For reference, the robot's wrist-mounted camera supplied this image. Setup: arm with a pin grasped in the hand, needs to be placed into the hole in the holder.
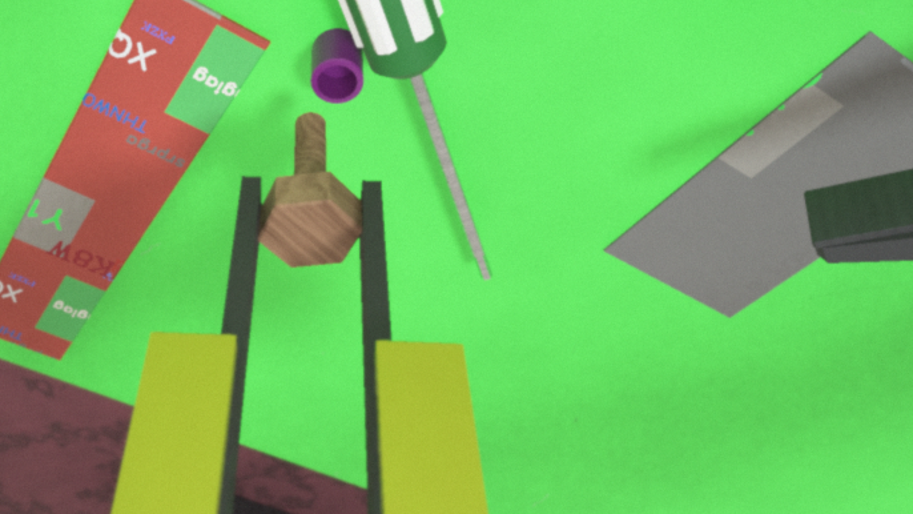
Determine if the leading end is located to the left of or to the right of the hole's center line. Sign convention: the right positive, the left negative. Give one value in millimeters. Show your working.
Leading end at [310, 124], hole at [337, 82]
Gap along the axis ≈ 8.0 mm
Pushed straight in, it lands at [311, 104]
Its miss has a component of 25.4 px to the left
Scale that way ≈ 4.21 px/mm
Offset = 25.4 / 4.21 = 6.0 mm
Final answer: -6.0
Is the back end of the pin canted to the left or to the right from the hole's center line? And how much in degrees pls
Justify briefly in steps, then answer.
Leading end at [310, 124]
30 mm back along its center line: [310, 217]
If it were straight, that would be at [307, 209]
The difference has a component of 2.7 px to the right
At about 4.84 px/mm, that's 2.7 / 4.84 = 0.6 mm
Its back end leans asin(0.6 / 30) = 1° that way, so its leading end points to the left
Final answer: Right, 1°
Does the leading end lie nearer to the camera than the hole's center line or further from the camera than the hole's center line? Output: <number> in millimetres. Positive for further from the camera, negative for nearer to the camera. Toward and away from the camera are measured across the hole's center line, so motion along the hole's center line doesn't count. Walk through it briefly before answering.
Leading end at [310, 124], hole at [337, 82]
Gap along the axis ≈ 8.0 mm
Pushed straight in, it lands at [311, 104]
Its miss has a component of 22.4 px further from the camera
Scale that way ≈ 3.56 px/mm
Offset = 22.4 / 3.56 = 6.3 mm
Final answer: 6.3
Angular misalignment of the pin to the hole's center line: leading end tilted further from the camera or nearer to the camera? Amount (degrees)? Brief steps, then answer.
Leading end at [310, 124]
30 mm back along its center line: [310, 217]
If it were straight, that would be at [307, 209]
The difference has a component of 8.1 px further from the camera
At about 3.62 px/mm, that's 8.1 / 3.62 = 2.2 mm
Its back end leans asin(2.2 / 30) = 4° that way, so its leading end points nearer to the camera
Final answer: Nearer, 4°
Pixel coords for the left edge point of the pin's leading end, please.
[295, 124]
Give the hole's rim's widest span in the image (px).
40 px
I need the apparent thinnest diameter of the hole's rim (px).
34 px
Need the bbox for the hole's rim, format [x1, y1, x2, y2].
[317, 65, 357, 99]
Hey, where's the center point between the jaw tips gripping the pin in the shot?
[310, 195]
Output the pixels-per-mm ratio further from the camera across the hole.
3.6
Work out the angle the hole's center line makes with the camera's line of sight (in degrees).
33°
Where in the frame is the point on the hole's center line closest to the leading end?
[337, 101]
